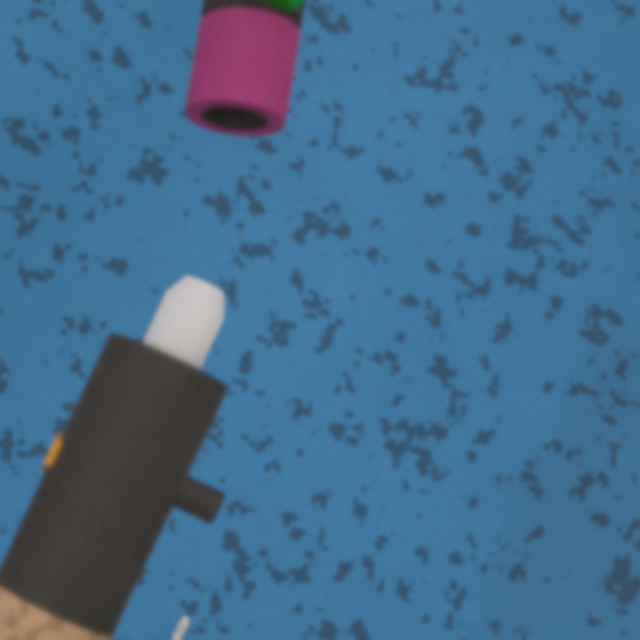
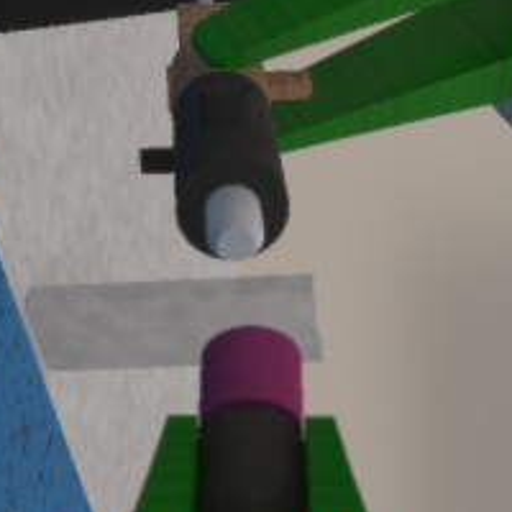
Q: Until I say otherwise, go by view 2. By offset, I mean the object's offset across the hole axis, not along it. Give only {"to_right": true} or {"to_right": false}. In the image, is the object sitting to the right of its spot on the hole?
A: {"to_right": false}
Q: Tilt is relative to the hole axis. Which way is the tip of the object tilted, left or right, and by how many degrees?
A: Right, 4 degrees
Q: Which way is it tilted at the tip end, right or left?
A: right
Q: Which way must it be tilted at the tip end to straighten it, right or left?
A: left
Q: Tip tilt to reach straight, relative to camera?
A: 15° away from the camera.
